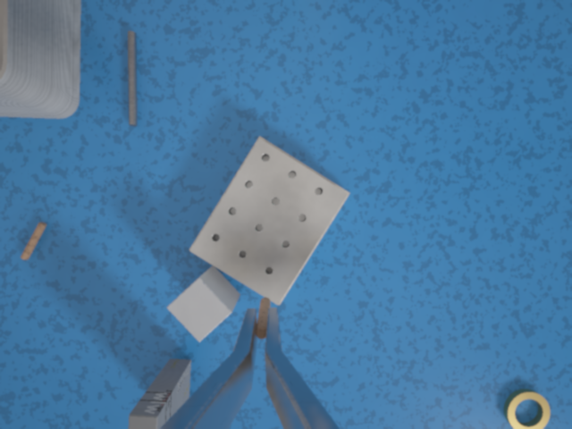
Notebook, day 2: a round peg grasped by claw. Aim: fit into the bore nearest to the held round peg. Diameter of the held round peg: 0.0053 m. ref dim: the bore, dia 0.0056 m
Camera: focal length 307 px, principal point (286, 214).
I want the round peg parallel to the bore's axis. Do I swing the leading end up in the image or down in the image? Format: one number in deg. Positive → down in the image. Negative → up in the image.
6
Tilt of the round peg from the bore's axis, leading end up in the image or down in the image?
Up
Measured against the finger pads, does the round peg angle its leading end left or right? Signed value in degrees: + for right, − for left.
0
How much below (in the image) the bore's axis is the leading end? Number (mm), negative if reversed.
2
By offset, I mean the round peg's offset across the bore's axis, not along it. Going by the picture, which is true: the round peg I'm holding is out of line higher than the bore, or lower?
lower
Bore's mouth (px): (269, 270)
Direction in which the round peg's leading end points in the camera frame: [-0.02, -0.14, 0.99]
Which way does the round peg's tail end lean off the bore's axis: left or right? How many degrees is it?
0 degrees
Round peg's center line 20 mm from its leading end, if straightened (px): (263, 315)
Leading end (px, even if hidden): (265, 301)
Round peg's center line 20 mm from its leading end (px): (263, 320)
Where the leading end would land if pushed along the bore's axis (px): (270, 273)
